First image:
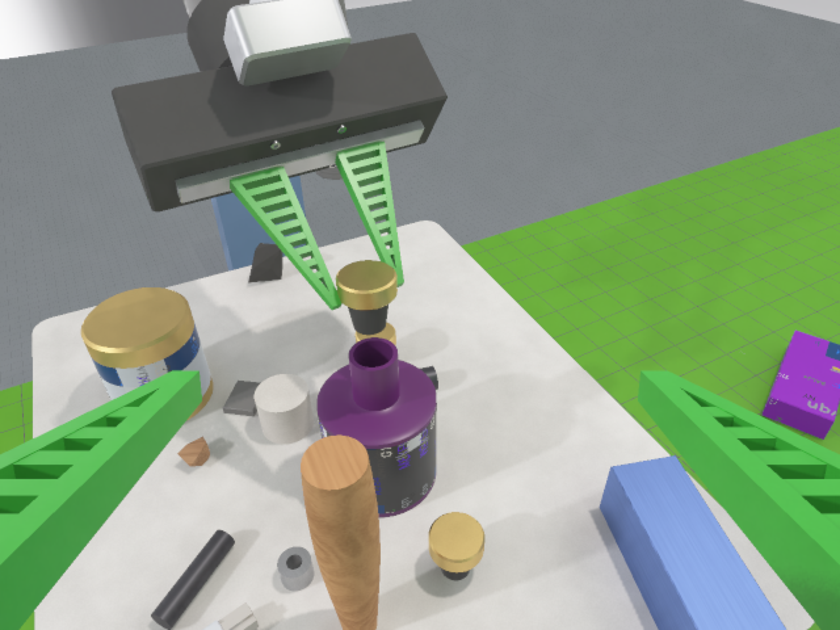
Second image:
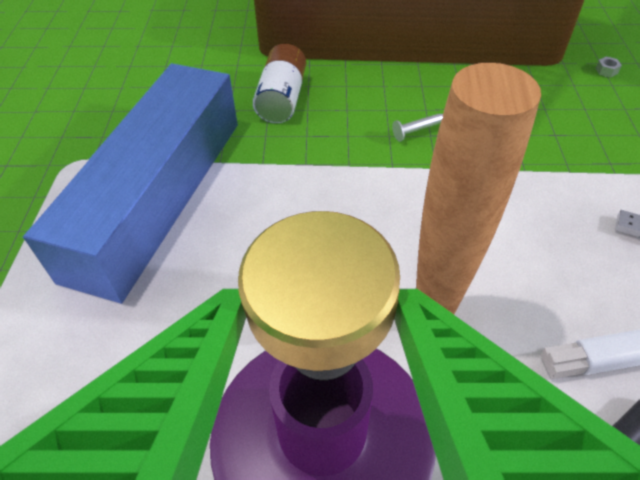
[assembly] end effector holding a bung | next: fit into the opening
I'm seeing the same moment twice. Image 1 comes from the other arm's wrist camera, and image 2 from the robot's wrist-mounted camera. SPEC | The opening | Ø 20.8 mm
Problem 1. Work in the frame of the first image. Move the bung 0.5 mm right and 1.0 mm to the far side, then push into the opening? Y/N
No. Tilt the bung's top 3° to the near side, pivoting on its lower end. Then make that move, and guide it straight in.
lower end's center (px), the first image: (369, 325)
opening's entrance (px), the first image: (373, 353)
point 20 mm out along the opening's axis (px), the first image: (370, 323)
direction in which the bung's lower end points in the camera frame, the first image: [0.01, 0.81, 0.59]
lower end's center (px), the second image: (324, 344)
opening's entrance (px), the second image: (321, 386)
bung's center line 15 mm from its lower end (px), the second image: (321, 310)
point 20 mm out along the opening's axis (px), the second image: (320, 347)
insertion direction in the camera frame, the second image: [0.01, 0.63, 0.78]
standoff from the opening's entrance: 20.0 mm
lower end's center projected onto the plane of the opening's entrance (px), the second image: (324, 383)
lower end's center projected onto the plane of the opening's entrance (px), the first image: (372, 355)
